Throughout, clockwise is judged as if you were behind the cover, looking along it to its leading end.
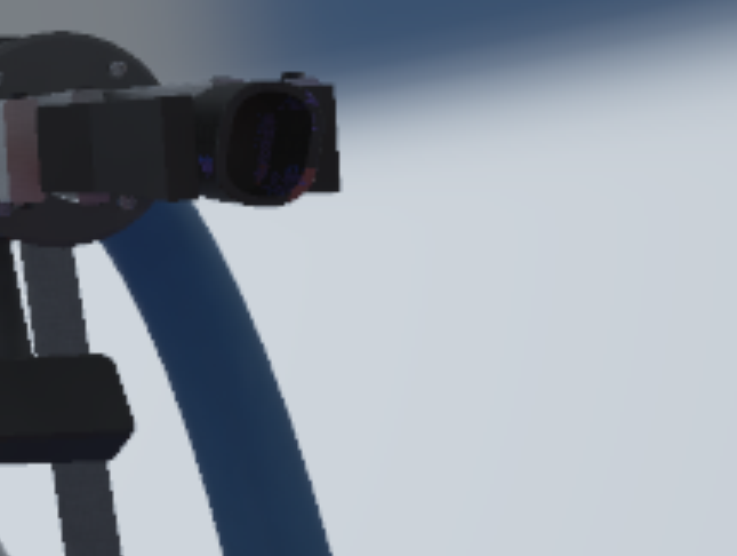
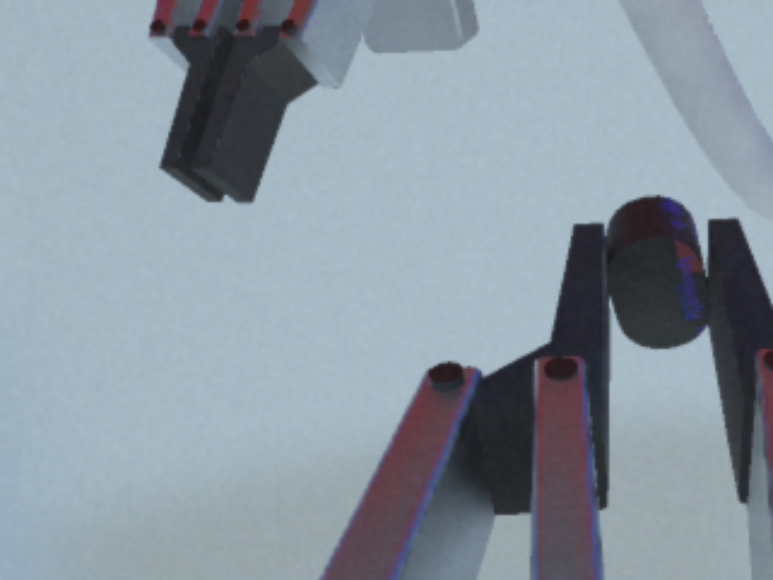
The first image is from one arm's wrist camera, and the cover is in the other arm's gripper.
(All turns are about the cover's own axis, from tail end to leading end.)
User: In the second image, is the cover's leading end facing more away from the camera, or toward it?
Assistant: Away

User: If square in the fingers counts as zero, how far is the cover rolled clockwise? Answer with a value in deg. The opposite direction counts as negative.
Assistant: -12.0
